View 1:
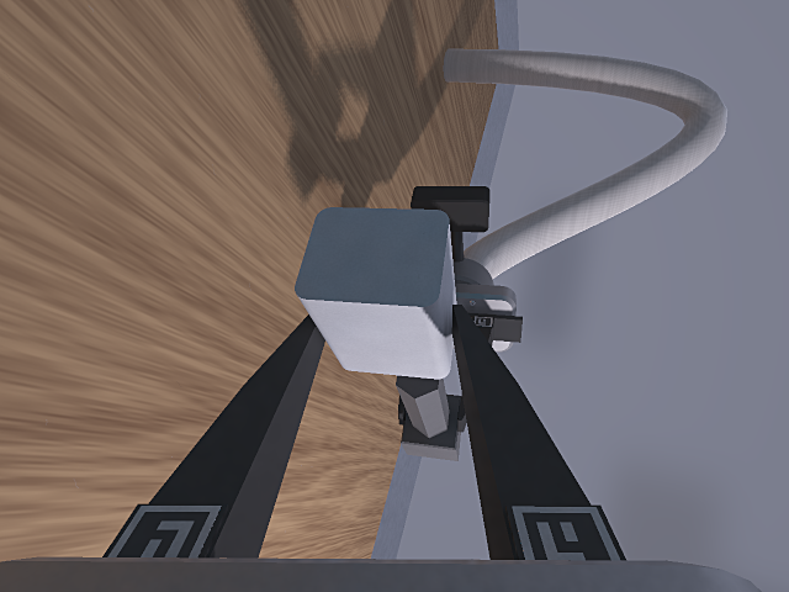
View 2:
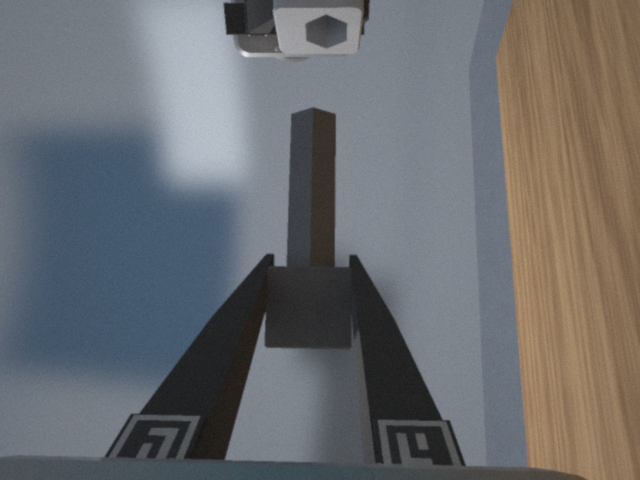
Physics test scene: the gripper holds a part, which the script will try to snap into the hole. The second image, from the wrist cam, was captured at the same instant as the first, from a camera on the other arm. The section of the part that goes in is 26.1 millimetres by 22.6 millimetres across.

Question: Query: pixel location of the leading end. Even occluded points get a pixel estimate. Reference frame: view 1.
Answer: (418, 375)
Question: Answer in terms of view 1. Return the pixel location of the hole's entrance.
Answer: (390, 333)
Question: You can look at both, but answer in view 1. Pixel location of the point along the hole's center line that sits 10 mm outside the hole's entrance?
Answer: (393, 343)
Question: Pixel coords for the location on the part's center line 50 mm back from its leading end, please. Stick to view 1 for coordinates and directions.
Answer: (427, 405)
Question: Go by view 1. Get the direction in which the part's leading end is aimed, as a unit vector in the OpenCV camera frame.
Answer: [-0.15, -0.51, -0.85]
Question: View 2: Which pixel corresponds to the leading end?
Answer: (314, 120)
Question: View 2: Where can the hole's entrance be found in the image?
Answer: (326, 32)
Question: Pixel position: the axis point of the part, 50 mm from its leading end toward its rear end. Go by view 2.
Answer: (312, 213)
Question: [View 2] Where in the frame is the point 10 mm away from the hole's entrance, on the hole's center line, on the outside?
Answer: (326, 48)
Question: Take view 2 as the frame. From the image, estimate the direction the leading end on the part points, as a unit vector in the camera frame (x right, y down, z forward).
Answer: [0.01, -0.98, 0.20]
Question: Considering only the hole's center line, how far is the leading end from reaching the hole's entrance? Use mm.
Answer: 54.2 mm
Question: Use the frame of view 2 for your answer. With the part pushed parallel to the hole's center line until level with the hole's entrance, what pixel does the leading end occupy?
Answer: (315, 29)
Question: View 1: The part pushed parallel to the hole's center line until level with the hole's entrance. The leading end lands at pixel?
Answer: (404, 329)
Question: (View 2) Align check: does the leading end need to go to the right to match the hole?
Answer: yes
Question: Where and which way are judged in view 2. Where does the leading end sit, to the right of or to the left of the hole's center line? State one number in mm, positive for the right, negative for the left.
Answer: -5.9
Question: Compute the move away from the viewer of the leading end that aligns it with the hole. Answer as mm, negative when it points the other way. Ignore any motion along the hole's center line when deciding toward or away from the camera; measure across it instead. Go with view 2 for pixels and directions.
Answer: 2.5
